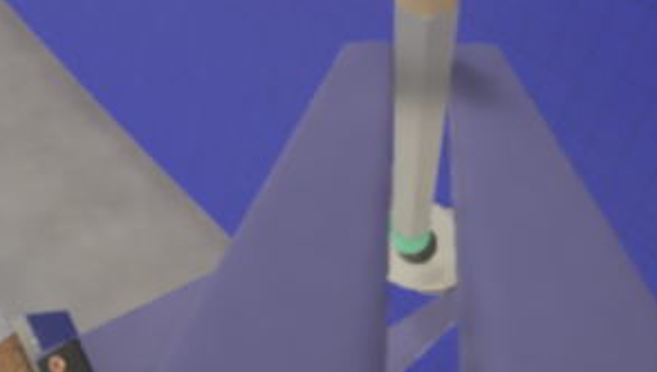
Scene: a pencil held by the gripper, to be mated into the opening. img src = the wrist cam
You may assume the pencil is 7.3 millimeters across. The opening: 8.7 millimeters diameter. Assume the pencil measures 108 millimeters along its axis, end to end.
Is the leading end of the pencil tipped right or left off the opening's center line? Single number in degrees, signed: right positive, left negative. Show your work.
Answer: Leading end at [410, 236]
50 mm back along its center line: [416, 143]
If it were straight, that would be at [351, 213]
The difference has a component of 62.8 px right
At about 7.02 px/mm, that's 62.8 / 7.02 = 8.9 mm
Its back end leans asin(8.9 / 50) = 10° that way, so its leading end points left
Answer: -10

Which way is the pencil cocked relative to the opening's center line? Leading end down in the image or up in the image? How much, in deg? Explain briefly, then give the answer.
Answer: Leading end at [410, 236]
50 mm back along its center line: [416, 143]
If it were straight, that would be at [351, 213]
The difference has a component of 70.3 px up in the image
At about 7.03 px/mm, that's 70.3 / 7.03 = 10.0 mm
Its back end leans asin(10.0 / 50) = 12° that way, so its leading end points down in the image
Answer: 12° down

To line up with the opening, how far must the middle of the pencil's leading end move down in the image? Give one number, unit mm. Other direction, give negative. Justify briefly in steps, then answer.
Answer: Leading end at [410, 236], opening at [416, 244]
Gap along the axis ≈ 16.2 mm
Pushed straight in, it lands at [422, 241]
Its miss has a component of 2.7 px up in the image
Scale that way ≈ 4.7 px/mm
Offset = 2.7 / 4.7 = 0.6 mm
Answer: 0.6

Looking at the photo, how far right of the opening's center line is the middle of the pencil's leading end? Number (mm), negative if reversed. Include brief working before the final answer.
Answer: Leading end at [410, 236], opening at [416, 244]
Gap along the axis ≈ 16.2 mm
Pushed straight in, it lands at [422, 241]
Its miss has a component of 6.0 px right
Scale that way ≈ 4.72 px/mm
Offset = 6.0 / 4.72 = 1.3 mm
Answer: 1.3
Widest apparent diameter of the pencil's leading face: 28 px
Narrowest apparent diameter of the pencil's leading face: 26 px
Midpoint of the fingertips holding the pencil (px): [420, 58]
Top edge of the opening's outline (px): [416, 223]
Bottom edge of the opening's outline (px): [416, 264]
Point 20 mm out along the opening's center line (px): [400, 238]
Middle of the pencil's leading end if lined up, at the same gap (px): [403, 239]
